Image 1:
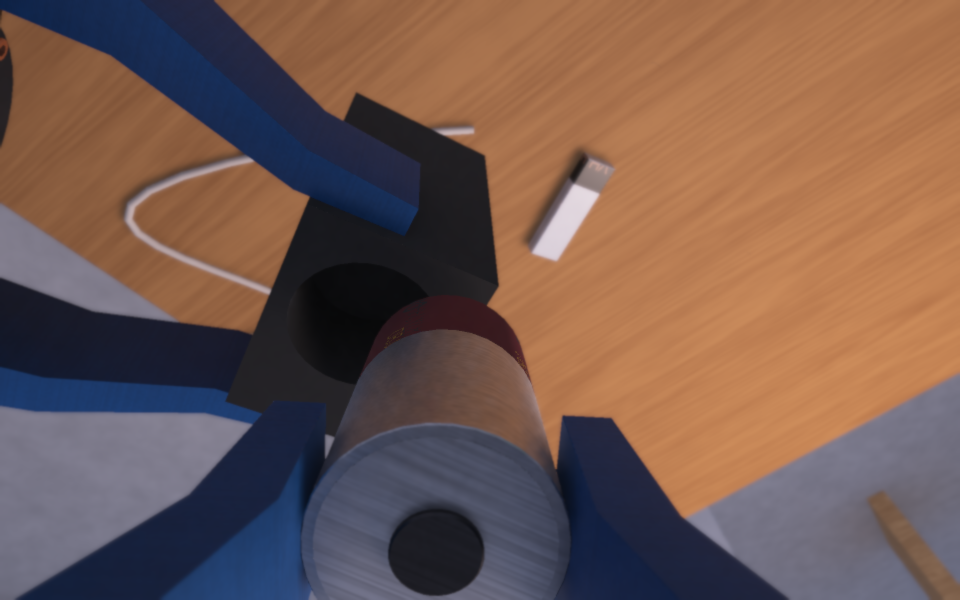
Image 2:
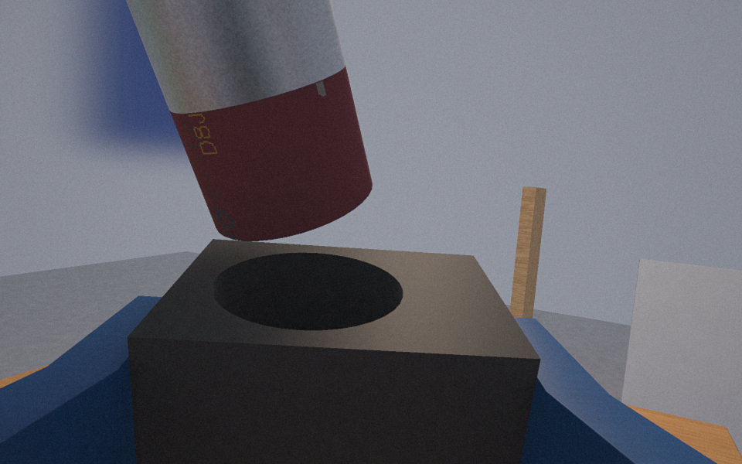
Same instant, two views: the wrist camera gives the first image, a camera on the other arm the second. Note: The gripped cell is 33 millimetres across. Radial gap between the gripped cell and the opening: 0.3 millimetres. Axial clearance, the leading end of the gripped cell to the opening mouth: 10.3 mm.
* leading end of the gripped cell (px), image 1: (447, 370)
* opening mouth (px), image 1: (363, 328)
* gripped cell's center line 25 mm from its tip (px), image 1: (444, 421)
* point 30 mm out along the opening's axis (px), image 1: (344, 425)
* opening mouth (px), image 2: (309, 284)
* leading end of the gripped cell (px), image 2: (295, 202)
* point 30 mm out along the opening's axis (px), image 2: (317, 113)
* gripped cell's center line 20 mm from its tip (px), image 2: (265, 107)
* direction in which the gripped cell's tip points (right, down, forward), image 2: [0.21, 0.87, 0.44]
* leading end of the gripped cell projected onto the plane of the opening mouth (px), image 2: (293, 249)
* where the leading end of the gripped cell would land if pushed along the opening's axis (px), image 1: (447, 340)
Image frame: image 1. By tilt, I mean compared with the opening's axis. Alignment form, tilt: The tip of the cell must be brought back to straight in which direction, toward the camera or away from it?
The tip must be brought back 19° toward the camera.
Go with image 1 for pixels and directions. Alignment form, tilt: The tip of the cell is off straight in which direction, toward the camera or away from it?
The tip is off straight by 19° away from the camera.
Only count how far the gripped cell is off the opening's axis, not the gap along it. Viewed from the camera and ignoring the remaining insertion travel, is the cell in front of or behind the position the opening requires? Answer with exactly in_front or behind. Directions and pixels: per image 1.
behind
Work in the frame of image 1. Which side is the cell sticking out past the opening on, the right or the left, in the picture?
right
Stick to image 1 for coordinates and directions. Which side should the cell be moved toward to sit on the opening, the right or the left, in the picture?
left
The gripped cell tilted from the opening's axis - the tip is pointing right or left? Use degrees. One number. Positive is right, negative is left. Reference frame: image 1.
3
